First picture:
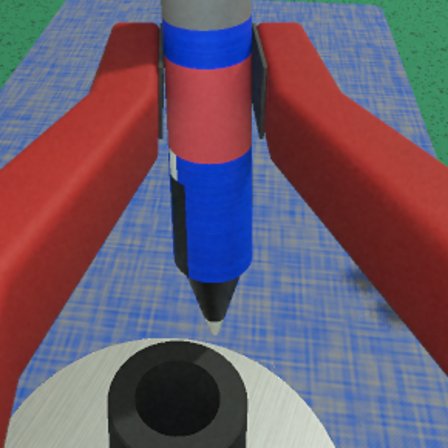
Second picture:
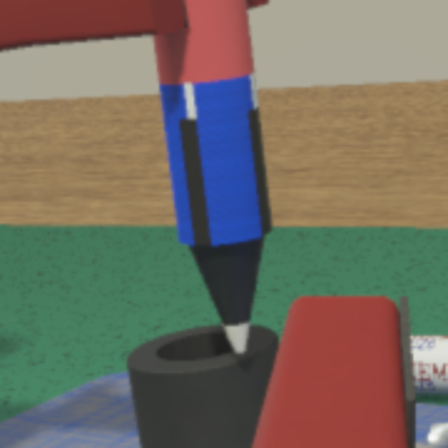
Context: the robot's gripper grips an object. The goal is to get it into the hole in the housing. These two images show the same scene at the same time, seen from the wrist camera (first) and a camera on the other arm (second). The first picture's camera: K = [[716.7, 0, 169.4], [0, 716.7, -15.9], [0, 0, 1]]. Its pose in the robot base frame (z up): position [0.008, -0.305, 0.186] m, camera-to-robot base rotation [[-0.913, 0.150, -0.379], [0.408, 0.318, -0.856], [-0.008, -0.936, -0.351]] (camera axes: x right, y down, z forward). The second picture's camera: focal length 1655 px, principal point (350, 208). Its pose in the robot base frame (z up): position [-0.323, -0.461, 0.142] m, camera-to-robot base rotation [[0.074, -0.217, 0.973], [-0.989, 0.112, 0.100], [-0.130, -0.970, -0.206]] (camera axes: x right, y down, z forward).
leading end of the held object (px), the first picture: (214, 332)
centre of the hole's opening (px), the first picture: (177, 396)
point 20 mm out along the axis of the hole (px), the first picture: (177, 319)
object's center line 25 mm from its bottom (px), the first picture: (212, 237)
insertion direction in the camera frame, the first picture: [0.01, 0.94, 0.35]
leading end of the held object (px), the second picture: (240, 351)
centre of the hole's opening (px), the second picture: (202, 346)
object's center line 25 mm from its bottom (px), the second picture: (223, 211)
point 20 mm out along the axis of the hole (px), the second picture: (185, 240)
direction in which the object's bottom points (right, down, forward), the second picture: [0.10, 0.98, 0.18]
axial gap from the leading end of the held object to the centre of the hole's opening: 2.2 mm
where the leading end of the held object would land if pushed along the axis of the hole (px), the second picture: (241, 363)
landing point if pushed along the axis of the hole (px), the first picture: (214, 340)
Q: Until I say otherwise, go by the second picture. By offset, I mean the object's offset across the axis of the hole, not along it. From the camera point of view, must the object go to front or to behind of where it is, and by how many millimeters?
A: To behind, 14.7 mm
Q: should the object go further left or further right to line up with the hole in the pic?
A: further left
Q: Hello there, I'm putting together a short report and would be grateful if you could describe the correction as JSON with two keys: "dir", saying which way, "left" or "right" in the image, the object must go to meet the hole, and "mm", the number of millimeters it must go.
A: {"dir": "left", "mm": 6.5}
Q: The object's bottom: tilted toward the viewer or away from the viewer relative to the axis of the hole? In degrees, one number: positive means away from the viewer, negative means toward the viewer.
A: -1
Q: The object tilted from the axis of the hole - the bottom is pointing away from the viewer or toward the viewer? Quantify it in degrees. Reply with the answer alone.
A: 1° toward
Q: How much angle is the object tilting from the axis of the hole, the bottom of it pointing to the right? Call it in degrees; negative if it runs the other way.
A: -2
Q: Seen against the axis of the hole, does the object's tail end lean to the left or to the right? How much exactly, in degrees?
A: 2° right
